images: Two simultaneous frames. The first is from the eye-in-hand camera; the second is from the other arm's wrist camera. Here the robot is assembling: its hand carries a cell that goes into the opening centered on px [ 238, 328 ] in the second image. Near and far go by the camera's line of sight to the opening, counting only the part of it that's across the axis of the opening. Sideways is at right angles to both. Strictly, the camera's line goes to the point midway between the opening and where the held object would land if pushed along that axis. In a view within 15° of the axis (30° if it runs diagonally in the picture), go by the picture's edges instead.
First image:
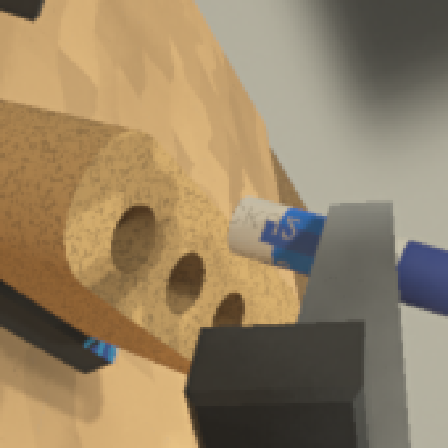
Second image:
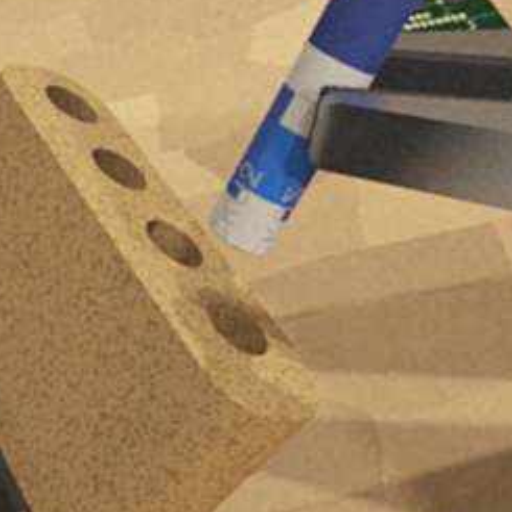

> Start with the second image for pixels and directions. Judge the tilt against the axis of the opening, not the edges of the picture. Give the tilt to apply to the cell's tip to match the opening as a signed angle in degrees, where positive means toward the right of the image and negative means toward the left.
-9°

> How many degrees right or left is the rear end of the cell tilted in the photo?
9° left.

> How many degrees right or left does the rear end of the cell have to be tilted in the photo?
9° right.

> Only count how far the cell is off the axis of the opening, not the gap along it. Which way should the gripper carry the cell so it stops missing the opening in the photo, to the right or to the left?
It should carry it to the right.

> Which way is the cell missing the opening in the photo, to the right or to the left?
It's missing it to the left.

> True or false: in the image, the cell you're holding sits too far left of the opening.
True

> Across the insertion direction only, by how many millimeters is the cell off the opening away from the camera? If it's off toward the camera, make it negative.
-6 mm

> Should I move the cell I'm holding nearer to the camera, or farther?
I should move it farther.

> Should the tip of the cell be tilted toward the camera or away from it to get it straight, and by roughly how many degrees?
Away from the camera, 2°

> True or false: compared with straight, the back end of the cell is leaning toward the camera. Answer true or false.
false

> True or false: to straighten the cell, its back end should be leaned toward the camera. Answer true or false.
true
